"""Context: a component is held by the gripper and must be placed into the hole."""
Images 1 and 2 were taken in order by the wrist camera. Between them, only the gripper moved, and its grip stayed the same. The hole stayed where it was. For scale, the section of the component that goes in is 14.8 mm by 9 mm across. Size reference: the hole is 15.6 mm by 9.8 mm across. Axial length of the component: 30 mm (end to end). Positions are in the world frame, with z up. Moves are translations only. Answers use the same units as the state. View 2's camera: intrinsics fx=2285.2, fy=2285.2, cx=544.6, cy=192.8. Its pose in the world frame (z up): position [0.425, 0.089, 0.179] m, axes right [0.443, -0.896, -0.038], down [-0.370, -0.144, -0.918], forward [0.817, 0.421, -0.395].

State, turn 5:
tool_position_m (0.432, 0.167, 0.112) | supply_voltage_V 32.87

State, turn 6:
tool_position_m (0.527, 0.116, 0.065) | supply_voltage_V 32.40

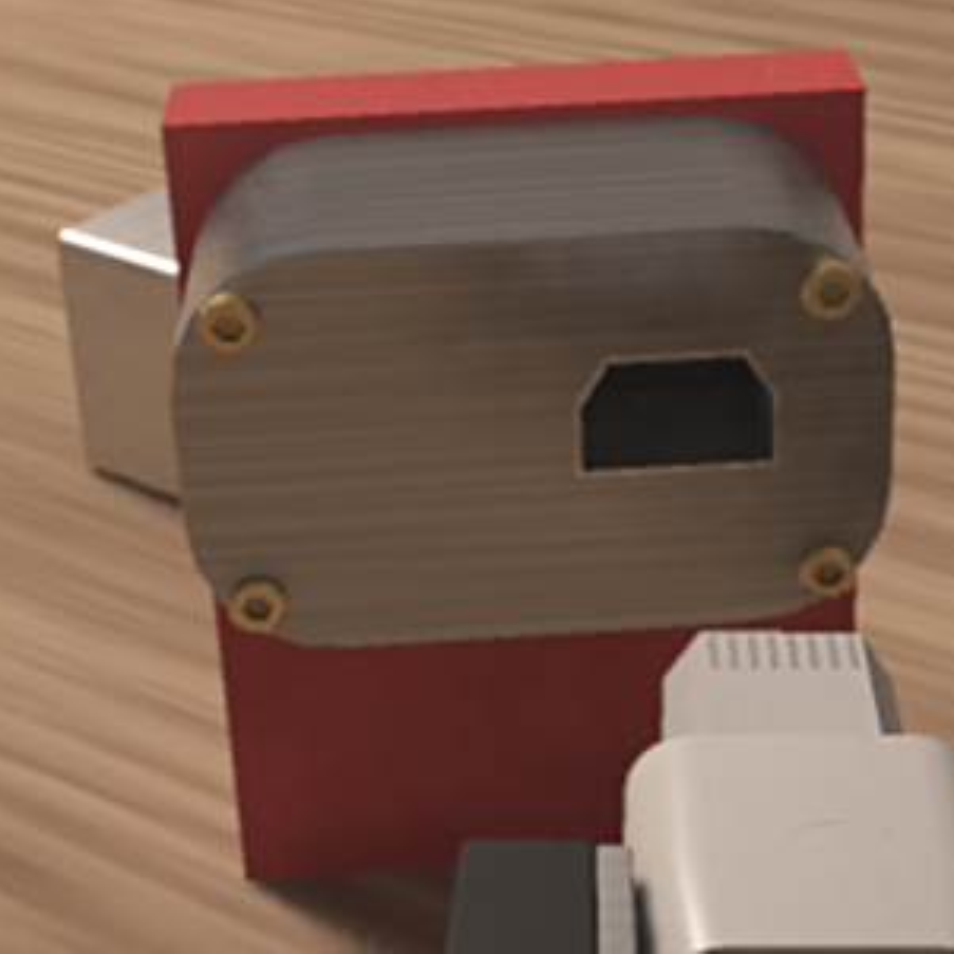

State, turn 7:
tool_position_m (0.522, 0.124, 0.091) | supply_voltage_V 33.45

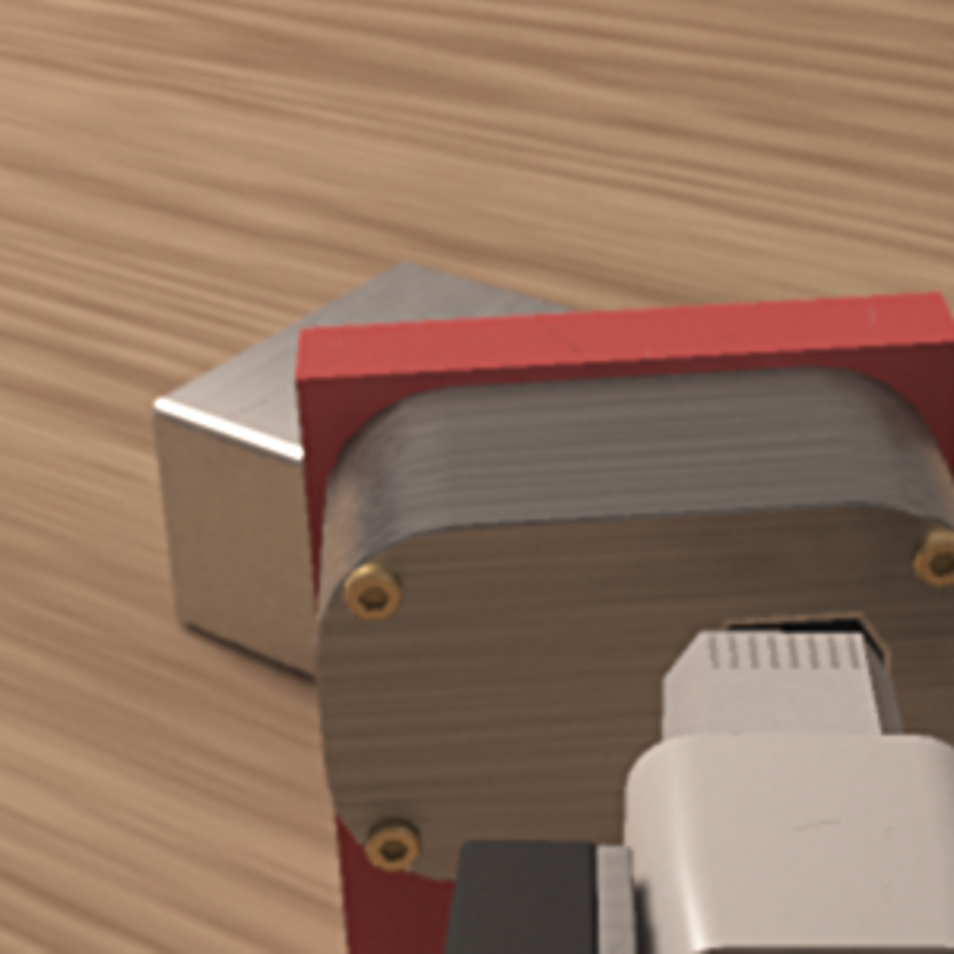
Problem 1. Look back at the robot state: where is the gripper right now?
(0.522, 0.124, 0.091)
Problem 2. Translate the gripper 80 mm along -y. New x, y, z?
(0.522, 0.044, 0.091)
